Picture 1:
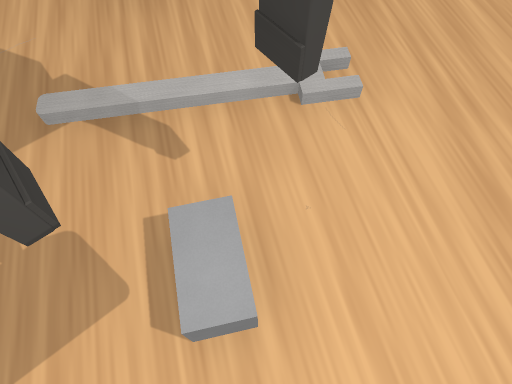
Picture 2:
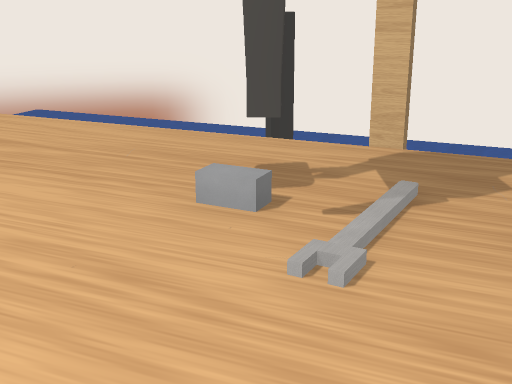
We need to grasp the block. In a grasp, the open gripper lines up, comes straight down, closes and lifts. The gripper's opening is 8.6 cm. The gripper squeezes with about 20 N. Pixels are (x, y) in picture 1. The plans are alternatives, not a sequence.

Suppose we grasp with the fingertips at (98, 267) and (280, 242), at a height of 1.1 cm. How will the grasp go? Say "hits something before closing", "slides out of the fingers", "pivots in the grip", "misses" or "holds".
holds

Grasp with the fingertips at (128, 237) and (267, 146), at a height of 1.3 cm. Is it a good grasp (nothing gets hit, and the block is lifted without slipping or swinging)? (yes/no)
no

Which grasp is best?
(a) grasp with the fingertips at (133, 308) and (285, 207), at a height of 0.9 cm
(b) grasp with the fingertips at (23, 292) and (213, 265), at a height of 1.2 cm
(a)

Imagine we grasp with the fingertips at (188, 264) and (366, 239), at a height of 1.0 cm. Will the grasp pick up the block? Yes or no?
No

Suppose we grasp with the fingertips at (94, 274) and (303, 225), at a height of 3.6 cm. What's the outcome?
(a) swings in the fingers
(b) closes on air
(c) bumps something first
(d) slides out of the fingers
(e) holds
b
